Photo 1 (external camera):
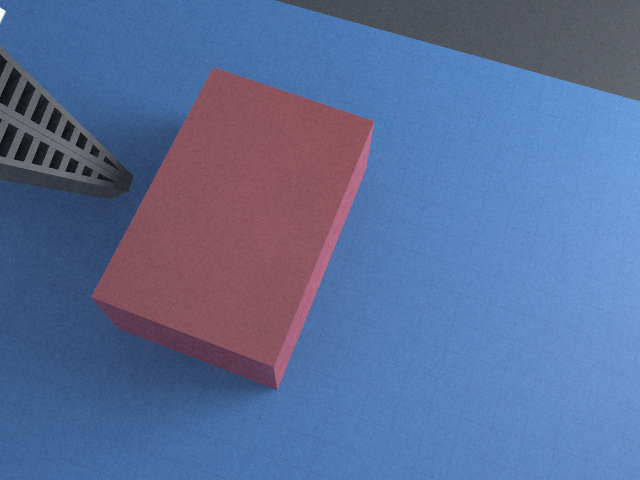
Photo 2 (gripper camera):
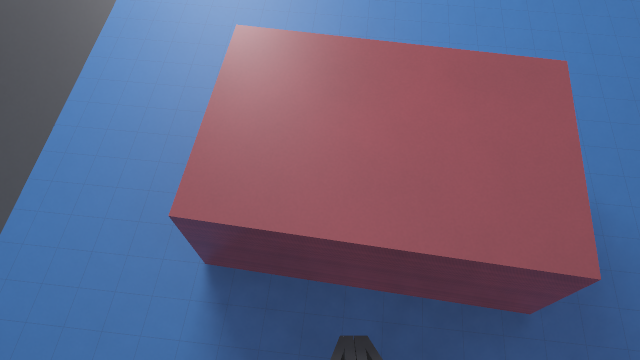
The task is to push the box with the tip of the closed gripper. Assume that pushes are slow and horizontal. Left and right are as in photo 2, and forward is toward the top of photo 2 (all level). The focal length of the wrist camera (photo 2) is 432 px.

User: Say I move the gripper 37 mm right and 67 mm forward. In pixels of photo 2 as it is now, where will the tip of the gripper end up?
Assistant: (440, 175)

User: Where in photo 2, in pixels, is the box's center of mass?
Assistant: (379, 166)

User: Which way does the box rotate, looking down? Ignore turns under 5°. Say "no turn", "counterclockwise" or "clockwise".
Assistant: counterclockwise

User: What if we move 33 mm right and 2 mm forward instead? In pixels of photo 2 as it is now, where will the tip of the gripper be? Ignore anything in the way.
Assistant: (455, 352)

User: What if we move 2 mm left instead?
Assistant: (347, 358)
